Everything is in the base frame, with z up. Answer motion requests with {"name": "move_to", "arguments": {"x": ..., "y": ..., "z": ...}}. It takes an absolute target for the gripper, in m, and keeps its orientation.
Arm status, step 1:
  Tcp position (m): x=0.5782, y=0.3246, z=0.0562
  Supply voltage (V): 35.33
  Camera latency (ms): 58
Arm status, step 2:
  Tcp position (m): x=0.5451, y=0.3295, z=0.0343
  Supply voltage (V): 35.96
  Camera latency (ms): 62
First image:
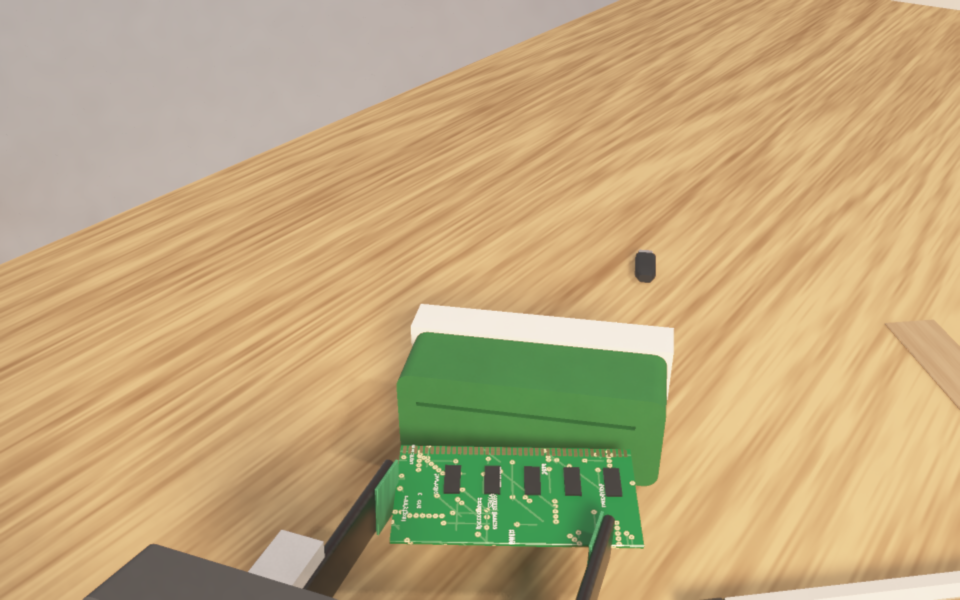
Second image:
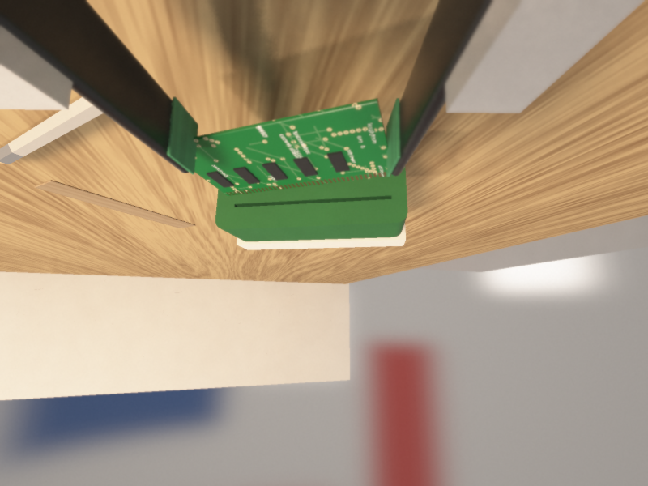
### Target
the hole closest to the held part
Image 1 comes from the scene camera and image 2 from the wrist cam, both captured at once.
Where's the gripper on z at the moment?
0.0343
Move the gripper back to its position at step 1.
{"name": "move_to", "arguments": {"x": 0.5782, "y": 0.3246, "z": 0.0562}}
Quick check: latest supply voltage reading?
35.96 V
